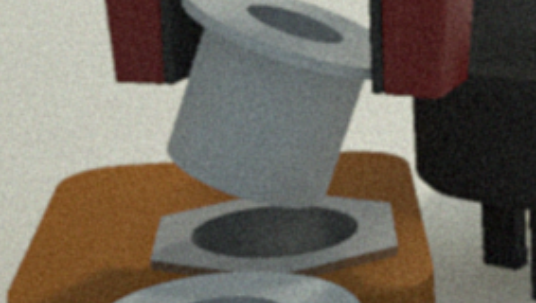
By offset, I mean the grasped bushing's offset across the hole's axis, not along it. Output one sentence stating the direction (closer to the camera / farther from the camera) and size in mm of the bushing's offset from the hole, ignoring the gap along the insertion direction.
The bushing is 3 mm closer to the camera.
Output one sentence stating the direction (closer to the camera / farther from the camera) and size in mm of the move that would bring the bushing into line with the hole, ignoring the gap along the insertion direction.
Move it 3 mm farther from the camera.
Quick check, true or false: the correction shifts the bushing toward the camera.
False
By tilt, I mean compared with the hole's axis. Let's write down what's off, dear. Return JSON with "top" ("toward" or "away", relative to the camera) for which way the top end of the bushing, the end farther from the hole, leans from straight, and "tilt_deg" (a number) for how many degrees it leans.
{"top": "toward", "tilt_deg": 3}
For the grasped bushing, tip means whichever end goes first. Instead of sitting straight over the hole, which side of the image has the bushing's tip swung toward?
Left
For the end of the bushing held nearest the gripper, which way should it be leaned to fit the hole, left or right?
left
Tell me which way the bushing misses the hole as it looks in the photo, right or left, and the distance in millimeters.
Left, 4 millimeters
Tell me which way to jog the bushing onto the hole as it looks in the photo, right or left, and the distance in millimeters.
Right, 4 millimeters
